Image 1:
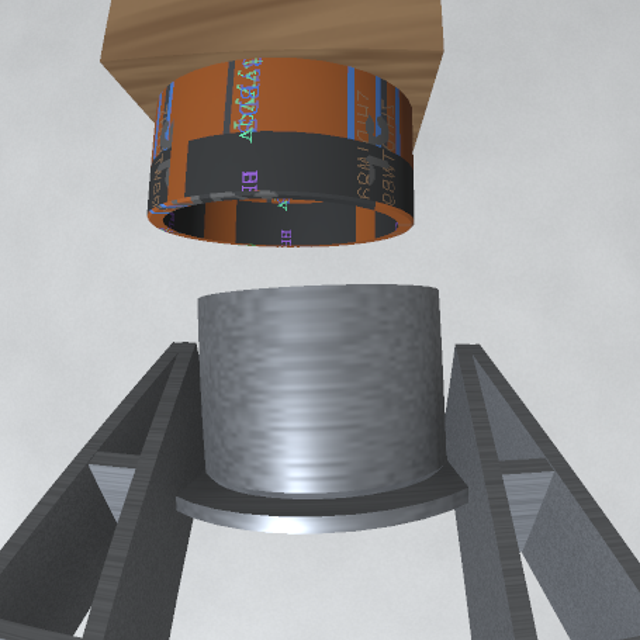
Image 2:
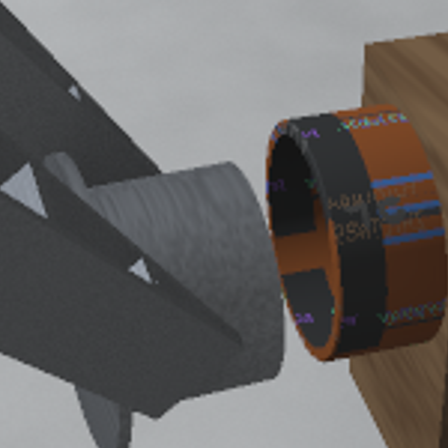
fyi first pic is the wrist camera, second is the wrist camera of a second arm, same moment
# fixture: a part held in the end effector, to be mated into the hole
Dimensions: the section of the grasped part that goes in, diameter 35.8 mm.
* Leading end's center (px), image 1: (318, 296)
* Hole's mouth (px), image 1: (280, 226)
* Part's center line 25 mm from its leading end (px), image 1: (325, 463)
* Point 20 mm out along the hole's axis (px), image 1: (278, 358)
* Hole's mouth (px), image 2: (299, 241)
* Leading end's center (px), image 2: (247, 270)
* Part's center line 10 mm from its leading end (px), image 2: (188, 283)
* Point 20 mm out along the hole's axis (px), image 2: (182, 262)
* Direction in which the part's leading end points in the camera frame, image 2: [0.93, -0.18, 0.32]
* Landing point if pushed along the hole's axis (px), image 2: (310, 259)
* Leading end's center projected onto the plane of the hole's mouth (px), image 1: (318, 225)
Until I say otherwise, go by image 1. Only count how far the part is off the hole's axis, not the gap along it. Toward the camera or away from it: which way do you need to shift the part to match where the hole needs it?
Away
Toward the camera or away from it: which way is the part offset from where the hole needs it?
Toward
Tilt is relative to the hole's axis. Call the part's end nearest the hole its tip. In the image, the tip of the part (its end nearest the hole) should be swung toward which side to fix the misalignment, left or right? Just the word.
right
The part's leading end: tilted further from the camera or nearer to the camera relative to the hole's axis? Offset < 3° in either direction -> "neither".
neither
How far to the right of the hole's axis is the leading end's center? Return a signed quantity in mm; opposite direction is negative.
6
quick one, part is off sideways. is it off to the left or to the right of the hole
to the right
